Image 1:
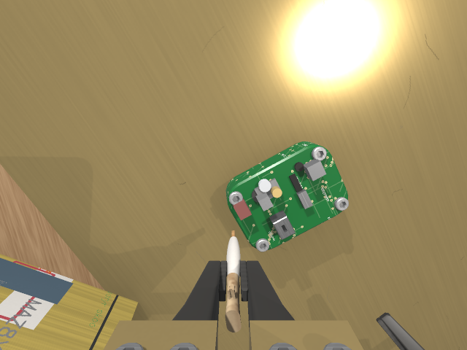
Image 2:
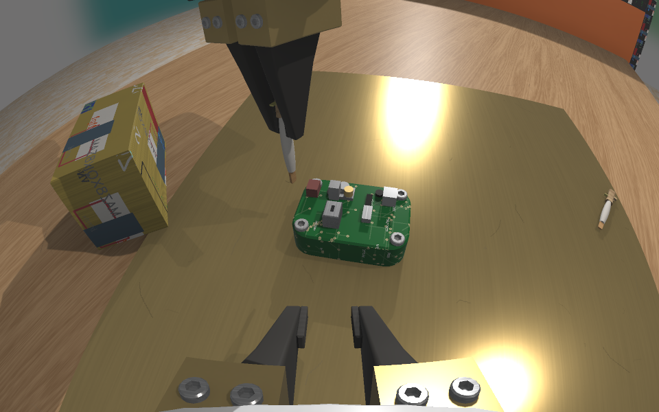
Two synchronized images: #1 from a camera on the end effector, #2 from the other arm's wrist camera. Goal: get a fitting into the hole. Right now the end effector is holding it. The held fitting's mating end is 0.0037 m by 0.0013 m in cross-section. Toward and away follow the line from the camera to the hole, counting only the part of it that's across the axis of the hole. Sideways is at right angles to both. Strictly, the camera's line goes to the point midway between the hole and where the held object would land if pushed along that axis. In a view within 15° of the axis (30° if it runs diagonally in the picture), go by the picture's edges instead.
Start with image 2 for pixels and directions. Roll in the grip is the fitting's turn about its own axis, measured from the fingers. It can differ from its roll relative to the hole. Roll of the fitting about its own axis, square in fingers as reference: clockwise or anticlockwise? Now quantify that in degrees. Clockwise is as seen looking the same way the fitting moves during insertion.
Can't tell exactly from this view: probably between 7.0° clockwise and 26.0° anticlockwise. A closer look or another angle would help.
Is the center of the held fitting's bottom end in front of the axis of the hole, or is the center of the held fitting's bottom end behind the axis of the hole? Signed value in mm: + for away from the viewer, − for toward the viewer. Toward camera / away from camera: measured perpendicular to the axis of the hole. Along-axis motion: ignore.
17
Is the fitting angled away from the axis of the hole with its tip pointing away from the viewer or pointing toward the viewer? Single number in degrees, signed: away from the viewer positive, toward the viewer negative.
-4.7
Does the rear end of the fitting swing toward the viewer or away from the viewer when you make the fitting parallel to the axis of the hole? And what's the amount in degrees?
4.7° toward
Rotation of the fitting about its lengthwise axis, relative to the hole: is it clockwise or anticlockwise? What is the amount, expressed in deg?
Can't tell exactly from this view: somewhere between 46.0° clockwise and 14.0° clockwise. A closer look or another angle would help.
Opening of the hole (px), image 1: x=284, y=228
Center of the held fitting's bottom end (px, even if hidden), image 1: x=233, y=233
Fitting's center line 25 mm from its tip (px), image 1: x=233, y=263
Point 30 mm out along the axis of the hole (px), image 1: x=306, y=265
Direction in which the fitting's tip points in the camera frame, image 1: [0.00, -0.22, 0.98]
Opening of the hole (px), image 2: x=332, y=208
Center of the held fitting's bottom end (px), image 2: x=293, y=181
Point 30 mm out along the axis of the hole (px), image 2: x=331, y=154
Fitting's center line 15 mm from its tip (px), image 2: x=289, y=155
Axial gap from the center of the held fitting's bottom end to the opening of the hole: 3 mm
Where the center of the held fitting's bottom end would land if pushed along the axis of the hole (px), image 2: x=294, y=186
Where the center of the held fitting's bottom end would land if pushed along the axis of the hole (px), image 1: x=233, y=230
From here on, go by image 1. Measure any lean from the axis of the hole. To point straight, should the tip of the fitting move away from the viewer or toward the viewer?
toward
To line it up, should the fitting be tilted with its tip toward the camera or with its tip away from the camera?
Tilt it 3.5° with its tip toward the camera.
